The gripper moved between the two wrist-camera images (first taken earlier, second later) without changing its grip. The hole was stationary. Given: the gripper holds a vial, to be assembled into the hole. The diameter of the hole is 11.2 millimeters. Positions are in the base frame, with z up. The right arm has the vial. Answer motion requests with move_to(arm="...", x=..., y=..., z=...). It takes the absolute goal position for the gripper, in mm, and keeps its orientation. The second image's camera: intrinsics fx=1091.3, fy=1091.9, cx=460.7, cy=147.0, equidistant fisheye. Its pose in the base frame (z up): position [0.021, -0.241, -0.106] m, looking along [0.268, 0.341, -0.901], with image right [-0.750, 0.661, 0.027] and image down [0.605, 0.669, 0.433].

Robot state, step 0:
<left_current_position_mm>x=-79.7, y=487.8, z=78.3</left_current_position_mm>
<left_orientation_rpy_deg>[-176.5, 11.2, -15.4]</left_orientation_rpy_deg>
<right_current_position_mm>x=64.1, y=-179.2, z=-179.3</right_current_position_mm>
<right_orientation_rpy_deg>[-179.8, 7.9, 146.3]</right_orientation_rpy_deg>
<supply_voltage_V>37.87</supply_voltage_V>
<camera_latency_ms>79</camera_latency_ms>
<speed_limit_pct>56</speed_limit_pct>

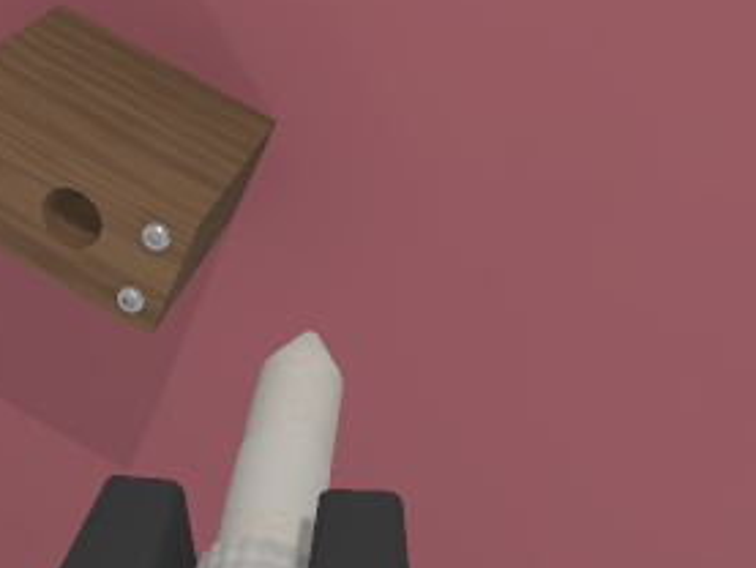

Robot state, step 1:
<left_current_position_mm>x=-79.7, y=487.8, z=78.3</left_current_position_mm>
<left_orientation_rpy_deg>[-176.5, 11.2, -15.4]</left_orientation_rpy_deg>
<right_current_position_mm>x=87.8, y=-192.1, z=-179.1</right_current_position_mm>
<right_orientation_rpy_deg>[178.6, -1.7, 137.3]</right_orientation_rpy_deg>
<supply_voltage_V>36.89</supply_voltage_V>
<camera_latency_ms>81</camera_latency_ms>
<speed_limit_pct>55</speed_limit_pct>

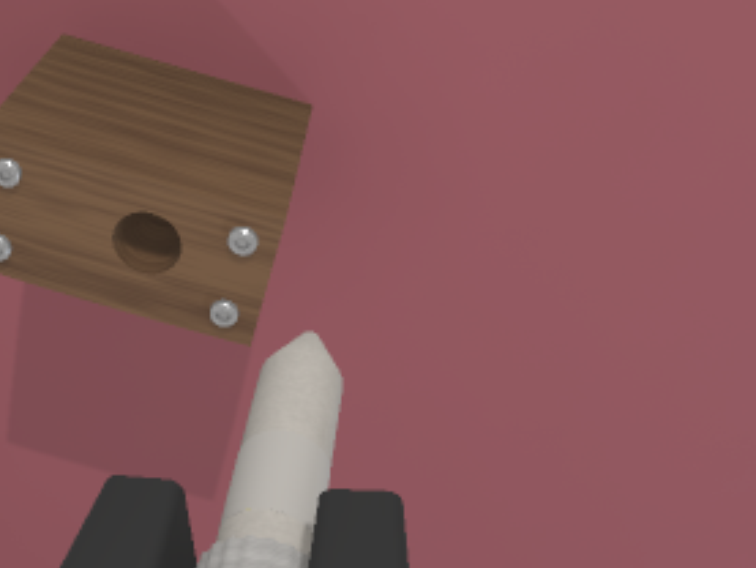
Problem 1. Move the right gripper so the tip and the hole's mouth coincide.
move_to(arm="right", x=110.2, y=-209.7, z=-206.5)
